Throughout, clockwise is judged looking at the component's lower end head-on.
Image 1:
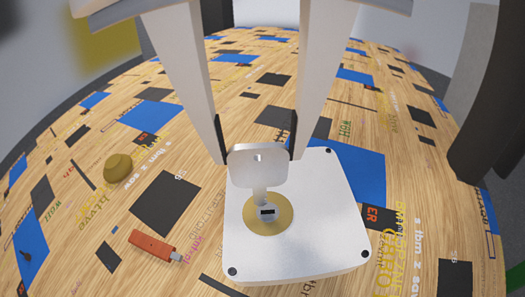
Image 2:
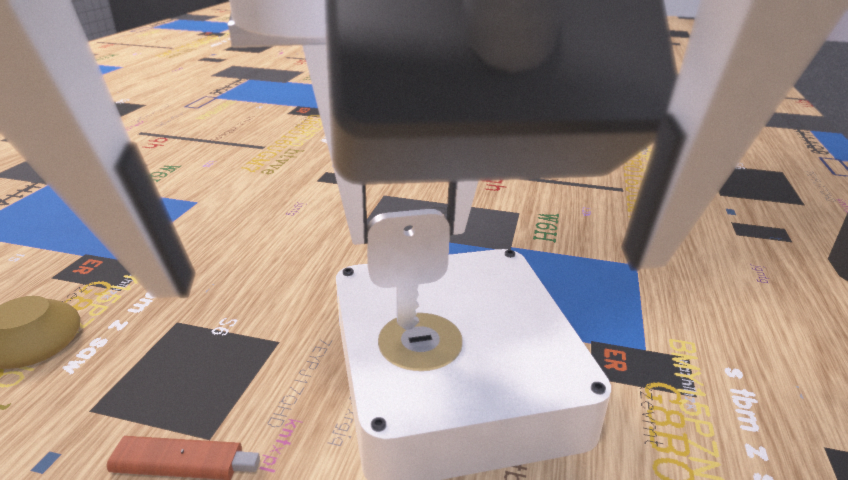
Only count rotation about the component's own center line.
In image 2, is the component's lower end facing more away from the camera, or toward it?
Away
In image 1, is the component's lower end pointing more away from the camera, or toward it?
Away
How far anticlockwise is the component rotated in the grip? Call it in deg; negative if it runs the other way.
0.0
